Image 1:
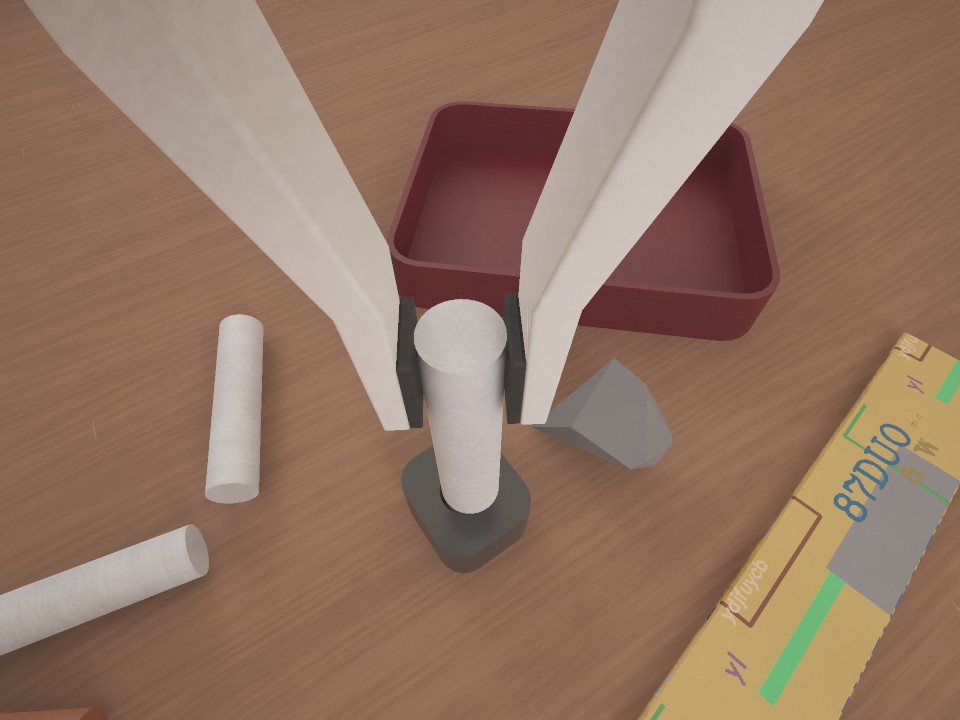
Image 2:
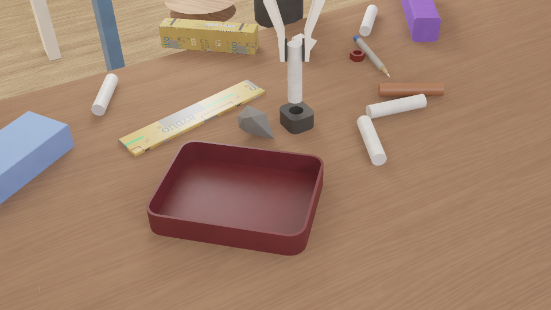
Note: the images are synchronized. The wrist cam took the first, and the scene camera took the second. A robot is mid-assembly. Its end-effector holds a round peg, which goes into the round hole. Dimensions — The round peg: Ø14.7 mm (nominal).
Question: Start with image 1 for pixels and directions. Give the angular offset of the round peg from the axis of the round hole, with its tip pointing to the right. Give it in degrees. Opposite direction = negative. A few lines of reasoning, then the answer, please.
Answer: Tip at (470, 485)
50 mm back along its center line: (463, 382)
If it were straight, that would be at (463, 380)
The difference has a component of 0.2 px to the left
At about 5.57 px/mm, that's 0.2 / 5.57 = 0.0 mm
Its rear end leans asin(0.0 / 50) = 0° that way
Final answer: 0
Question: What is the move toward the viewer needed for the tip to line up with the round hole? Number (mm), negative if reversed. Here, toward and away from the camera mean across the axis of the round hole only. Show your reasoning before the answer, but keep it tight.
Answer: Image 1: tip at (470, 485), round hole at (466, 488)
Image 2: tip at (295, 99), round hole at (296, 110)
Let g be the gap along the axis, d the offset away from image 1's camera, and s the offset to the right in image 1
s ≈ 1.0 mm
In image 1 it looks 0.8 mm out along the axis: 0.36 g + 0.93 d - 0.01 s = 0.8
In image 2 it looks 10.9 mm out along the axis: 0.82 g - 0.57 d - 0.01 s = 10.9
Solving: g = 11.0 mm, d = -3.4 mm
Final answer: -3.4
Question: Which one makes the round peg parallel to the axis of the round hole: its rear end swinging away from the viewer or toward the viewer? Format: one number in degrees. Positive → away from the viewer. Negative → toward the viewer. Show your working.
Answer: If it were straight, the round peg would be seen about 22° from end-on
It's seen about 21° from end-on
Its rear end leans 22 - 21 = 1° toward the viewer, so its tip points away from the viewer
Final answer: +1
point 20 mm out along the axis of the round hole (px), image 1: (464, 458)
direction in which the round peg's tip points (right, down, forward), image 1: [0.02, 0.56, 0.83]
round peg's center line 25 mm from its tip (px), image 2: (294, 78)
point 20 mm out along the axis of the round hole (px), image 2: (296, 94)
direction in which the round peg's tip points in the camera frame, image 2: [0.03, 0.79, 0.62]
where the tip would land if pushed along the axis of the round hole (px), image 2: (295, 108)
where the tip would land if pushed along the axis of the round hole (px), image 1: (471, 500)
